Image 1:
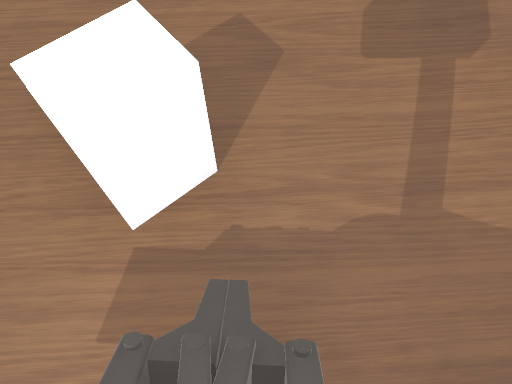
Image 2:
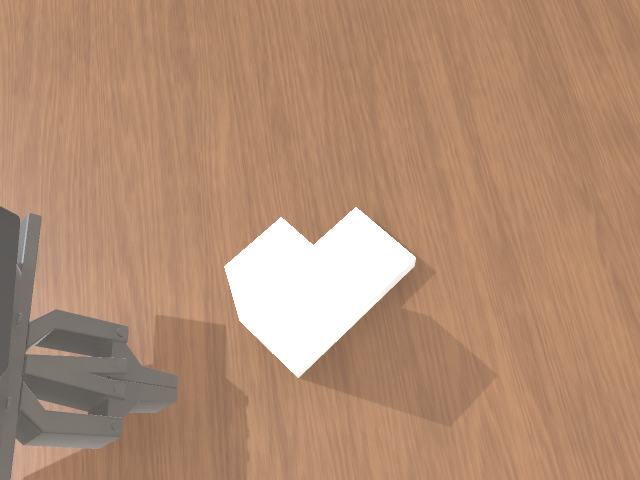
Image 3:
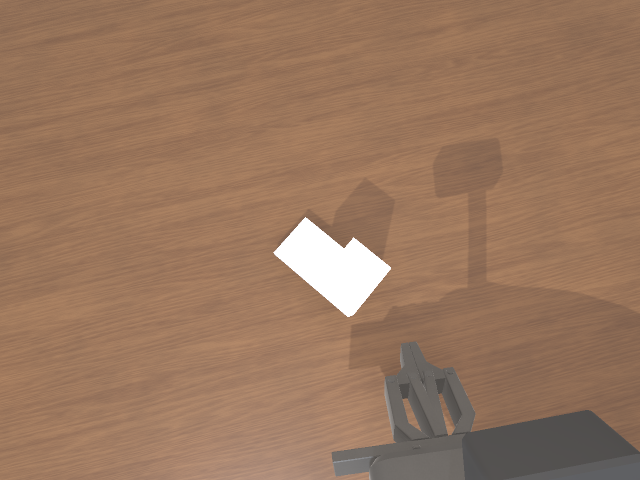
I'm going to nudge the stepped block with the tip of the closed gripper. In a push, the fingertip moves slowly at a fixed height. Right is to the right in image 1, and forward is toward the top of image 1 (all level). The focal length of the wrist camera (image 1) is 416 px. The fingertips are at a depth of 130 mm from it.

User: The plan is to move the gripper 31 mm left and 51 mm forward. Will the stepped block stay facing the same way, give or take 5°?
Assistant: Yes.
